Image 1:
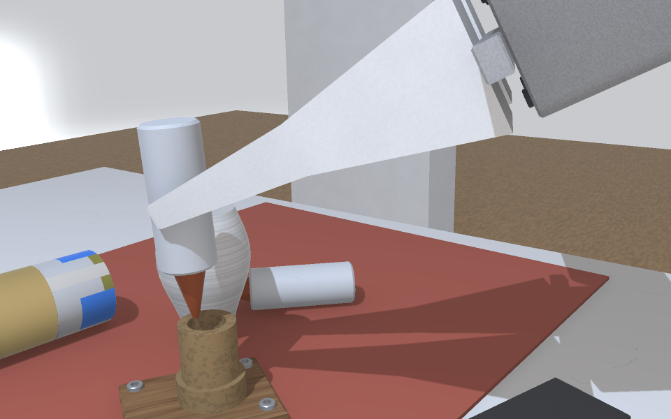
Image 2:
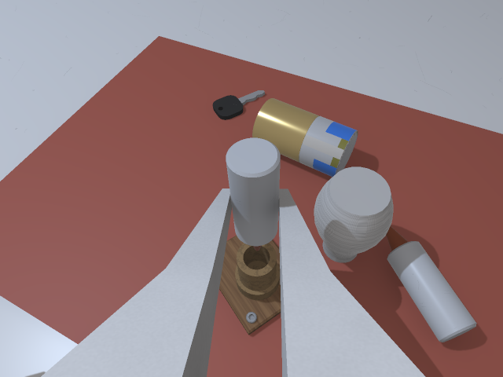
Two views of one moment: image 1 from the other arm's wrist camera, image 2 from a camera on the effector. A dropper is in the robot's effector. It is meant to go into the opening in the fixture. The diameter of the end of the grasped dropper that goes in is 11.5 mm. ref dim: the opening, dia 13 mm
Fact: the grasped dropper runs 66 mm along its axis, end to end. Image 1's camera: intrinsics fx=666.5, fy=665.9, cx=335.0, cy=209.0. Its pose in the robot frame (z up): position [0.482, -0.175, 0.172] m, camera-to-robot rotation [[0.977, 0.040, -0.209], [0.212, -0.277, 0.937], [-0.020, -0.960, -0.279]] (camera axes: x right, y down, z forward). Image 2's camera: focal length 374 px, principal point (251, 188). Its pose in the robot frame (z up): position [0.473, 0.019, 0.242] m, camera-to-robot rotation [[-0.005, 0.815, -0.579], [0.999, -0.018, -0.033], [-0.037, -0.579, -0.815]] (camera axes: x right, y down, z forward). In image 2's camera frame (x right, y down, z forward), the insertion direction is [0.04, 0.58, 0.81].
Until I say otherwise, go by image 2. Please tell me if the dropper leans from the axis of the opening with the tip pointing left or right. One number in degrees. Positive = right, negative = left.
0

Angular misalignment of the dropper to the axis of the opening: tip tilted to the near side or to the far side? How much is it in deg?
near side, 3°

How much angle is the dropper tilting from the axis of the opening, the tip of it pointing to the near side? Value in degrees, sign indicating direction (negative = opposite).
3

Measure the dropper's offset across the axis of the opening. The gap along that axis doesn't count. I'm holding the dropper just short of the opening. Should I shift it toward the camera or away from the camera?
I should shift it toward the camera.
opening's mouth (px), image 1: (206, 321)
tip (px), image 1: (196, 317)
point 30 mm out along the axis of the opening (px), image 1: (199, 237)
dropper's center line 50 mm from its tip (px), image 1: (175, 172)
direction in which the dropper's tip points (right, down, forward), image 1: [0.08, 0.96, 0.27]
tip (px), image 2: (257, 248)
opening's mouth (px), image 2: (256, 257)
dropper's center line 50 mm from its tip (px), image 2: (254, 184)
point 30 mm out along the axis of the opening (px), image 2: (254, 226)
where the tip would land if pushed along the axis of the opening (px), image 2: (257, 249)
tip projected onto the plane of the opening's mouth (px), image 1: (196, 320)
